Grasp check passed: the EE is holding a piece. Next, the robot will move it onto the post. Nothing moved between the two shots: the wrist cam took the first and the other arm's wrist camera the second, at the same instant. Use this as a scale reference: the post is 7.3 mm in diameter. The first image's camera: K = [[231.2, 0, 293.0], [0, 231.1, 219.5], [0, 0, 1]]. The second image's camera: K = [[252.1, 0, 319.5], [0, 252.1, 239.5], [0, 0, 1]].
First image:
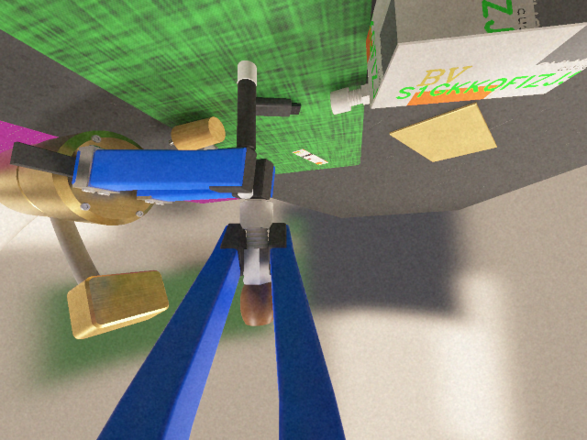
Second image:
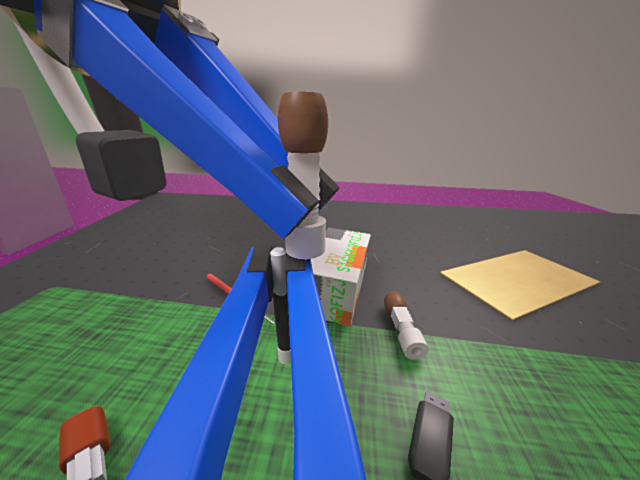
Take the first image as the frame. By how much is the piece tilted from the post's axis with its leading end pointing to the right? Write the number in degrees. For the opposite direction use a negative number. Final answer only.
-2
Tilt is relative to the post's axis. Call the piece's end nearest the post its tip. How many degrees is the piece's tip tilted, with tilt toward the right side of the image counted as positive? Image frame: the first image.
-2°
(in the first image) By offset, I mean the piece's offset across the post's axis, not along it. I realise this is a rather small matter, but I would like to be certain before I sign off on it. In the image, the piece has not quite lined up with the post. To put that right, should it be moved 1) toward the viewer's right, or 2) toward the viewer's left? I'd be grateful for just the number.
2
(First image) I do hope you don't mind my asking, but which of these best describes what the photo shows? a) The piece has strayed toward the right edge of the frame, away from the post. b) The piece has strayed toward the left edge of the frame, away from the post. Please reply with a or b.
a
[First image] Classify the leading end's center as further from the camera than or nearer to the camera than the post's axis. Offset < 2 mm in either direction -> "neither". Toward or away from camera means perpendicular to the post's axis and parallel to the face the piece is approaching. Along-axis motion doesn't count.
Further
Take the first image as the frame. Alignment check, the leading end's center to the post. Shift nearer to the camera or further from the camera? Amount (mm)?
Nearer, 11.6 mm
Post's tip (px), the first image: [245, 197]
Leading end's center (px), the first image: [256, 203]
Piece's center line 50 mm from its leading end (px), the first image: [258, 296]
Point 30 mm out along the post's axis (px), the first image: [244, 258]
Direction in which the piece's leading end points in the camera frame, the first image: [-0.04, -0.99, 0.13]
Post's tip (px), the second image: [278, 249]
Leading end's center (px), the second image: [305, 250]
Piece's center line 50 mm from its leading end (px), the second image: [303, 131]
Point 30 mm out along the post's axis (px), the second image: [272, 185]
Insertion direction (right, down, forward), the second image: [0.00, 0.90, 0.43]
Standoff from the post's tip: 0.4 mm
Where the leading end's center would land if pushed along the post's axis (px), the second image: [305, 250]
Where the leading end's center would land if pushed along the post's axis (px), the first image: [256, 202]
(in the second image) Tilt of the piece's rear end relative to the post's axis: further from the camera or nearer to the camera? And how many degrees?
Further, 1°
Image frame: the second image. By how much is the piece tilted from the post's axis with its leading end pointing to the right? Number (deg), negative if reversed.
-1
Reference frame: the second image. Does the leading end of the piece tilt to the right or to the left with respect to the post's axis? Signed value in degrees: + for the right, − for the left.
-1
